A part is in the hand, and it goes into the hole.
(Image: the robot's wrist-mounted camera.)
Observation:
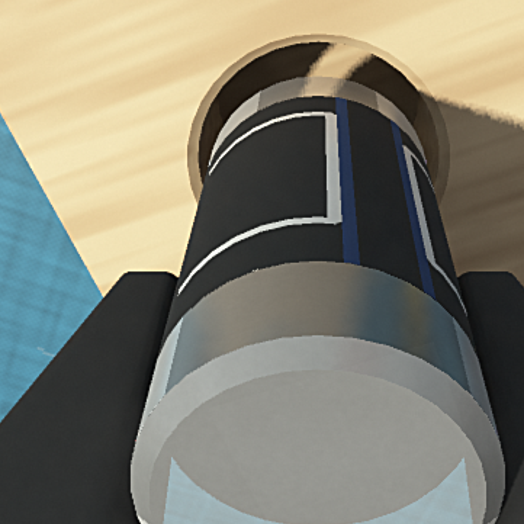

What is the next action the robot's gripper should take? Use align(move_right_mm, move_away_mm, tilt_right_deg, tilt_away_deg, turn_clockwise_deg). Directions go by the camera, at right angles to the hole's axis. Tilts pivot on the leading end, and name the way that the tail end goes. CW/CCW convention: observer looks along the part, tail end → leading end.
align(0.1, -1.3, 0, 0, 0)
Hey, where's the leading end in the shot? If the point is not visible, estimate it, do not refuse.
(317, 177)
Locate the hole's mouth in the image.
(318, 165)
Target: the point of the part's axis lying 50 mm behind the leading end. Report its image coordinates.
(317, 357)
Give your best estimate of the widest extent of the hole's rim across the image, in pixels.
242 px
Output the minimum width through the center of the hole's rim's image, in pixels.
225 px
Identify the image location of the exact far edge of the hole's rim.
(318, 271)
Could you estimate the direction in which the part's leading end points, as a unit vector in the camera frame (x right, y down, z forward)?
[0.00, -0.51, 0.86]
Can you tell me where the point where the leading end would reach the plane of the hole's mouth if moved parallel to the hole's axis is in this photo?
(317, 173)
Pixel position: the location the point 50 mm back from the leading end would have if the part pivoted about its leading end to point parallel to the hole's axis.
(317, 354)
